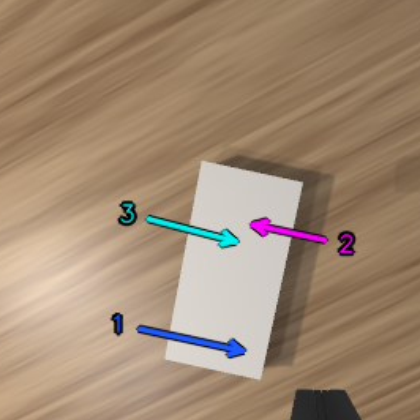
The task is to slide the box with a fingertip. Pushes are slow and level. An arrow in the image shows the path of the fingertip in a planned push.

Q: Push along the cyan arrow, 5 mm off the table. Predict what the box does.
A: It slides, and turns clockwise by about 25° (seen from above).
